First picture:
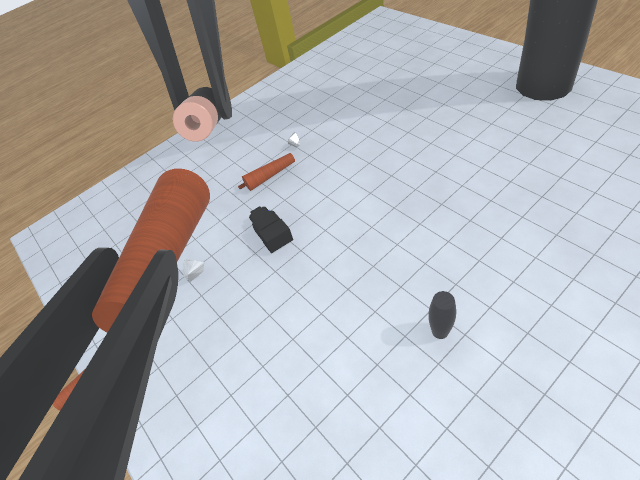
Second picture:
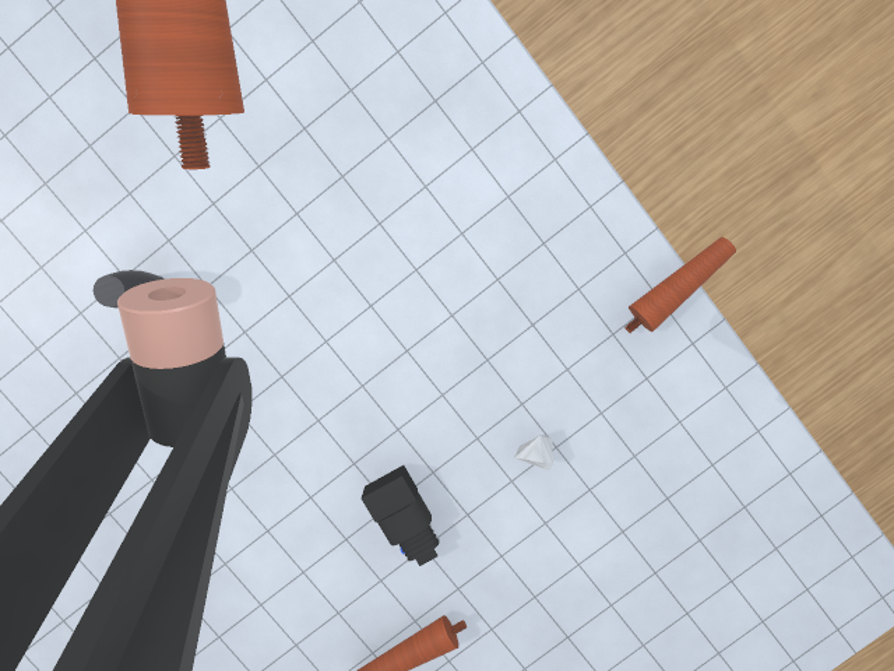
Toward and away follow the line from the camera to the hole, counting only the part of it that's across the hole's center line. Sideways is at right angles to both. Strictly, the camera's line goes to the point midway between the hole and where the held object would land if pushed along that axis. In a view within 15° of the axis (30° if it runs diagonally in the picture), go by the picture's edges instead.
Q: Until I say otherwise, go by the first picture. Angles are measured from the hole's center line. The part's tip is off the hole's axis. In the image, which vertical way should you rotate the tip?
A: Down

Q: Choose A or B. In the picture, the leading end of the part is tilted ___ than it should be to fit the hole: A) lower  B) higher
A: B

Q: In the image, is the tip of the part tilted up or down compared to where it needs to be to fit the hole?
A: up

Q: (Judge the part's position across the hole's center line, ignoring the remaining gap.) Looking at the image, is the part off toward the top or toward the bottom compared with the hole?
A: It's off toward the bottom of the image.

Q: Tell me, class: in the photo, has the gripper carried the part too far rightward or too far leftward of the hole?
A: It has carried it too far rightward.

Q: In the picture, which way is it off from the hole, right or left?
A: right
